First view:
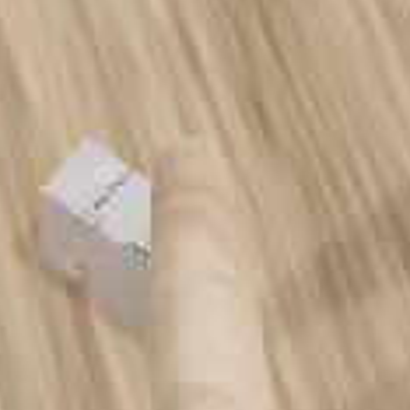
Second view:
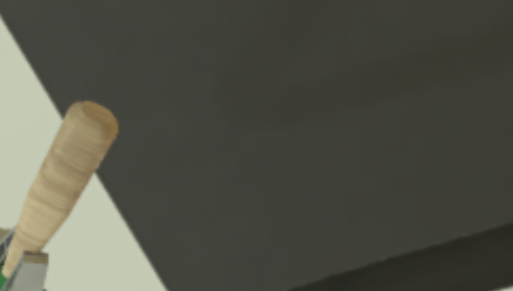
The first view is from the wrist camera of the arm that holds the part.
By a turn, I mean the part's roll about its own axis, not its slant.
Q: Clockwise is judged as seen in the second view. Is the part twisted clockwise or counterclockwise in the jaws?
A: clockwise

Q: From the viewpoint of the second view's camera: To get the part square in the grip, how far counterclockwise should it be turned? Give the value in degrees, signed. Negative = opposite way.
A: 24

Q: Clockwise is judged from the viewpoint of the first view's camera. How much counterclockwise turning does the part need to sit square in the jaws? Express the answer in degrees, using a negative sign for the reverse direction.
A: -24

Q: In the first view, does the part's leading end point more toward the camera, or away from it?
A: away
